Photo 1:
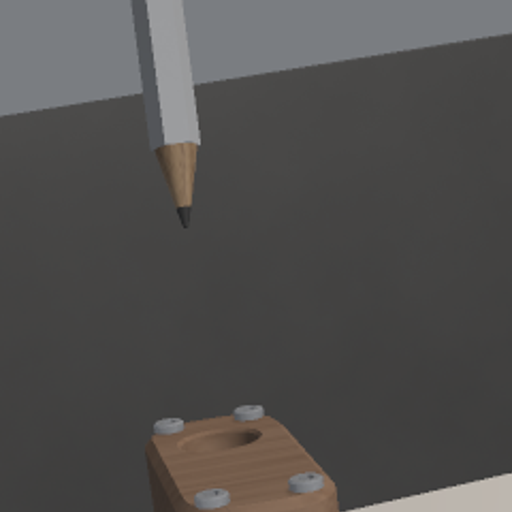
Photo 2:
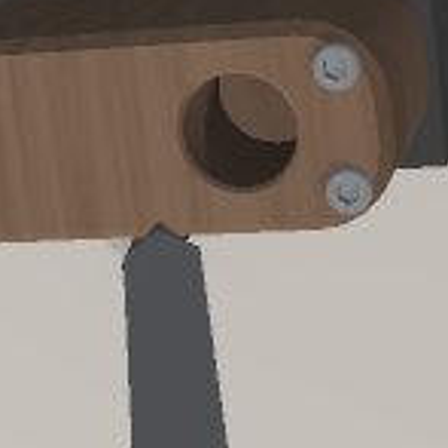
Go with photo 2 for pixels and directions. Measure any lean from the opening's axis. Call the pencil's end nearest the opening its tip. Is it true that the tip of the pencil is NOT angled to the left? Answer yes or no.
no

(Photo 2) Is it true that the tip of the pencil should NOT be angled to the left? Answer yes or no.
yes

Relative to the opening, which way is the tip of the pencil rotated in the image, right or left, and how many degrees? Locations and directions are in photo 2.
Left, 16 degrees

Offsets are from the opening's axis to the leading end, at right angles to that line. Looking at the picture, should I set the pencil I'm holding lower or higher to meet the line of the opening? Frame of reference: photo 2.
lower

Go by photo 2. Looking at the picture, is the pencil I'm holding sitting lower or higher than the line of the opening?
higher
